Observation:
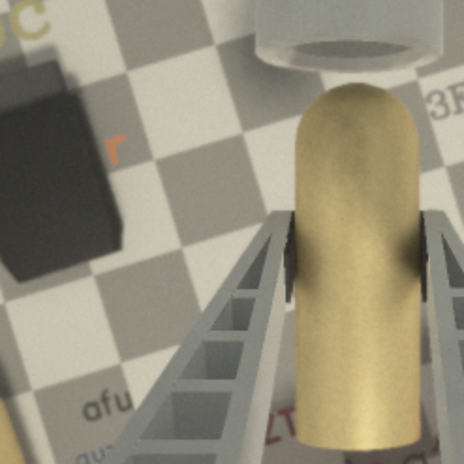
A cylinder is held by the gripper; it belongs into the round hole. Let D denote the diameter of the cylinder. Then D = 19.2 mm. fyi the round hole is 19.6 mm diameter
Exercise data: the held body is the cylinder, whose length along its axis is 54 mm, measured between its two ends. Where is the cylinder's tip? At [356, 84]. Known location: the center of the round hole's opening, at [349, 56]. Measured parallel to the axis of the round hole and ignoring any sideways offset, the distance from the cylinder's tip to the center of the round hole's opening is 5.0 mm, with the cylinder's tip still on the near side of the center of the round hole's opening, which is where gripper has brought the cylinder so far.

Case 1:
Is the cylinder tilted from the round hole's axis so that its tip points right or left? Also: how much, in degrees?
0.0 degrees

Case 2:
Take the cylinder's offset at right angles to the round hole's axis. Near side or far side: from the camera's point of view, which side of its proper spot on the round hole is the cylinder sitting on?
Near side

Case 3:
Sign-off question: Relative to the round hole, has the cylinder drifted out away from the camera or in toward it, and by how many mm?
In toward the camera, 2.9 mm

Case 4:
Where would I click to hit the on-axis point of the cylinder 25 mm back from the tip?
[357, 246]

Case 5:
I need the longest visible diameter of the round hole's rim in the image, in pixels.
124 px

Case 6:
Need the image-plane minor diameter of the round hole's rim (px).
25 px

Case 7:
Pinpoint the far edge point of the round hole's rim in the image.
[349, 68]

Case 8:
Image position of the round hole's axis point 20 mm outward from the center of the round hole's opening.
[350, 183]

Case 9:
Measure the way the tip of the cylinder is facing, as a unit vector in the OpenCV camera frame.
[0.00, -1.00, 0.01]

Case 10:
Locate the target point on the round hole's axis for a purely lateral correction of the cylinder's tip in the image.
[349, 87]

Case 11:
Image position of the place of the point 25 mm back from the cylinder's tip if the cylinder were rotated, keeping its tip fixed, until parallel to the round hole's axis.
[357, 246]

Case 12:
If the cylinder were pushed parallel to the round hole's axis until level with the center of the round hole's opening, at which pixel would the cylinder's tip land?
[356, 52]
